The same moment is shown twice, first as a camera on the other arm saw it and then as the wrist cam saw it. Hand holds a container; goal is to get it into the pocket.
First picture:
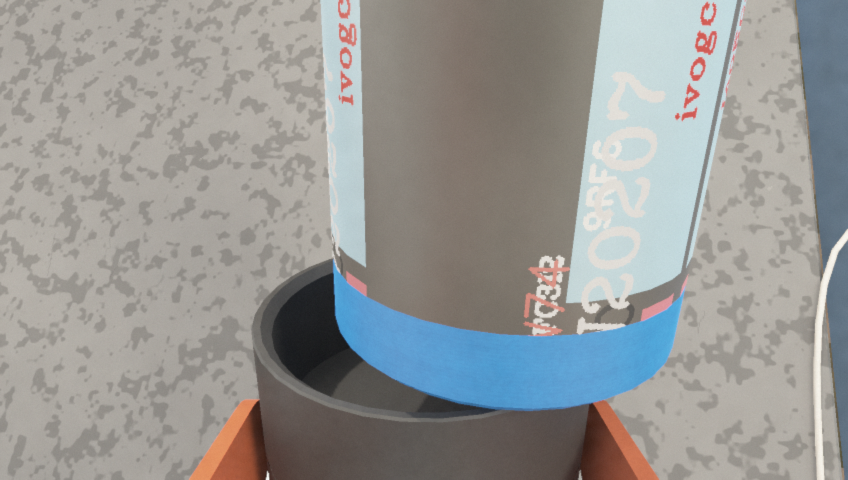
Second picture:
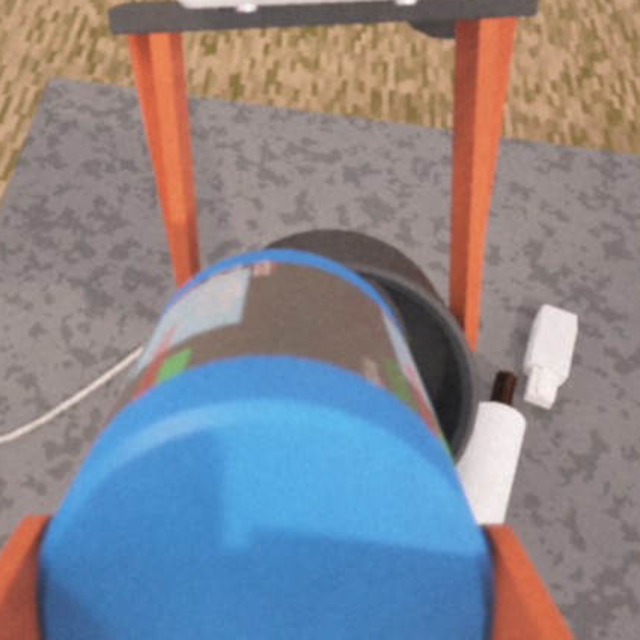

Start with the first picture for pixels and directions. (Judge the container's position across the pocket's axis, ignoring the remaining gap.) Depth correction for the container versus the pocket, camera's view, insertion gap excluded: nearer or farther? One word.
farther
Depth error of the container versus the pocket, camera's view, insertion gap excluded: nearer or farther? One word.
nearer
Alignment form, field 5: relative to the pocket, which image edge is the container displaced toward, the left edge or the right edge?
Right edge
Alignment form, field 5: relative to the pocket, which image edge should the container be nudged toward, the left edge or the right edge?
Left edge
